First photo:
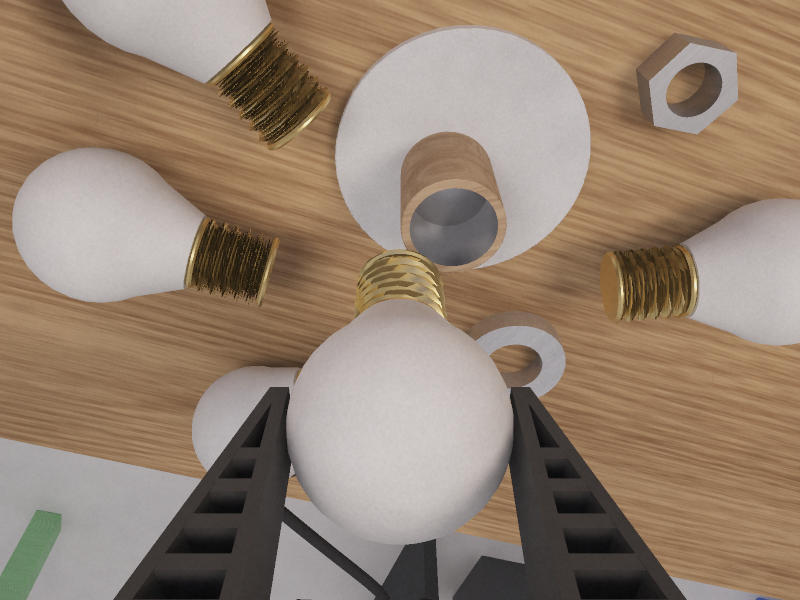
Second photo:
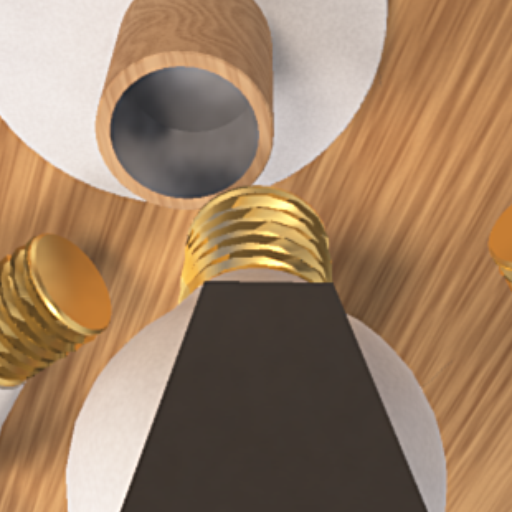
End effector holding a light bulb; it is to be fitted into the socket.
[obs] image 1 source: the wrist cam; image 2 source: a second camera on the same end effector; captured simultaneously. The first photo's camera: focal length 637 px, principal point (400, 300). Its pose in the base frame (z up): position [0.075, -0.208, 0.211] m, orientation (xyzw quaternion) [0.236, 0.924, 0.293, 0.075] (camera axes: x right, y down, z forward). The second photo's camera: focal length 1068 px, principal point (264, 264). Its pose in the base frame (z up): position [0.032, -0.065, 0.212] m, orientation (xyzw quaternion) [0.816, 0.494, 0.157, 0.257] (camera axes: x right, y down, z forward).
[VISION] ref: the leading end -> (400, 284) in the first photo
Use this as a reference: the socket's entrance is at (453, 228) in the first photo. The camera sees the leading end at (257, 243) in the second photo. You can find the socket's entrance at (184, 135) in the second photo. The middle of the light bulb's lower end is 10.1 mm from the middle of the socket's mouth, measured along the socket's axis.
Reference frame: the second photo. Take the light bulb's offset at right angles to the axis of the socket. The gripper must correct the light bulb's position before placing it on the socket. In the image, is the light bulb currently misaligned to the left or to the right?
To the right
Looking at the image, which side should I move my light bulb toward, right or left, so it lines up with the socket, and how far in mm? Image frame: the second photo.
Left, 14 mm
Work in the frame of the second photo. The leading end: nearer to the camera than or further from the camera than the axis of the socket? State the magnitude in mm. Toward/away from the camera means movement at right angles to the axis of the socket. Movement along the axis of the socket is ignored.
15 mm further
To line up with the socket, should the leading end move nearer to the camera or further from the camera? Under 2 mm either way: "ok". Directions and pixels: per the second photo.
nearer
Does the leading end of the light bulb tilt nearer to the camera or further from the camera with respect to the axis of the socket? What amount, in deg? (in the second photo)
0°
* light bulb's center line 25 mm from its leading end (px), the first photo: (400, 336)
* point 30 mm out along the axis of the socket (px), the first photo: (461, 284)
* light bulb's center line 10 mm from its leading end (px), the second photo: (257, 275)
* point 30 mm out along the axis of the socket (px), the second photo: (173, 227)
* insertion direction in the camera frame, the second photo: [0.00, -0.58, 0.82]
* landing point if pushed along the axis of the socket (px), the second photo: (257, 212)
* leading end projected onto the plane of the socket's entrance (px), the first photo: (400, 266)
